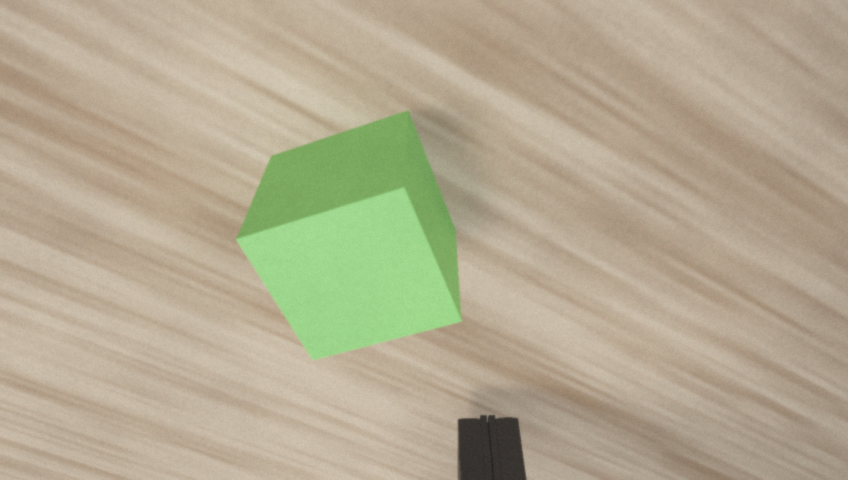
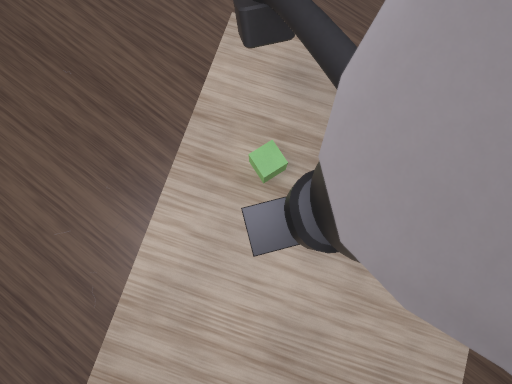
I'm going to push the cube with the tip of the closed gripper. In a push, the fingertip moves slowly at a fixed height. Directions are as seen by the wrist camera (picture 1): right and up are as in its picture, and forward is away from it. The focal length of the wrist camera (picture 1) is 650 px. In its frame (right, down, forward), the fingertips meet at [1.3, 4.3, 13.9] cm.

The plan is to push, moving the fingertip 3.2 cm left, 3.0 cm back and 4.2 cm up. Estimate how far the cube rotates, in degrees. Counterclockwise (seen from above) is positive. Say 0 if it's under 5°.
-34
